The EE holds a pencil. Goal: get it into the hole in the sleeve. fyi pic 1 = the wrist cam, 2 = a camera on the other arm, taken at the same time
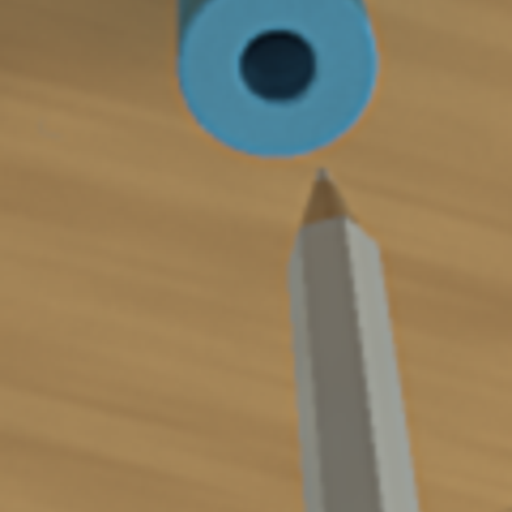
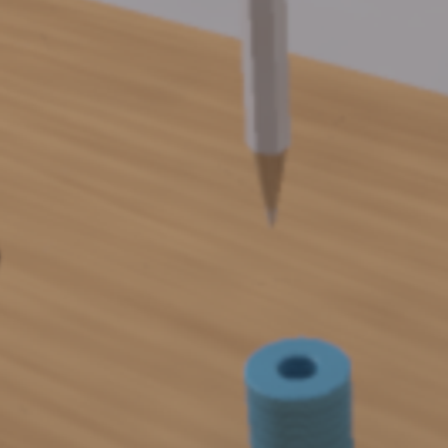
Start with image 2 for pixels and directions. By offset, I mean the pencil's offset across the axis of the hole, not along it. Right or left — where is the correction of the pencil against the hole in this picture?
Right
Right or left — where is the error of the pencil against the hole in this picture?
Left
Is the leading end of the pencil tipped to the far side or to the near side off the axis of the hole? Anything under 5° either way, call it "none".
none
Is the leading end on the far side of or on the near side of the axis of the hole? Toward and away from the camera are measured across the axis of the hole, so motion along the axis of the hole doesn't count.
Near side
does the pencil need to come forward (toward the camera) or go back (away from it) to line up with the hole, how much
back, 1.3 mm
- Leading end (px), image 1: [322, 171]
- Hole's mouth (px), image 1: [277, 67]
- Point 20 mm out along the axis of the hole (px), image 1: [287, 145]
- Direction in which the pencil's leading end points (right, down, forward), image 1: [0.00, -0.63, 0.77]
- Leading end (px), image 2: [271, 227]
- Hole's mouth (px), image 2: [297, 366]
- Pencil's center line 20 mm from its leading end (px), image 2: [267, 122]
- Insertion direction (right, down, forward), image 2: [0.00, 0.84, 0.55]
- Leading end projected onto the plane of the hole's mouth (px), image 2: [281, 371]
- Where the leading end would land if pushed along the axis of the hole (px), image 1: [301, 44]
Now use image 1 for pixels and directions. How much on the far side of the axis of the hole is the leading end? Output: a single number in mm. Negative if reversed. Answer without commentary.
-2.1
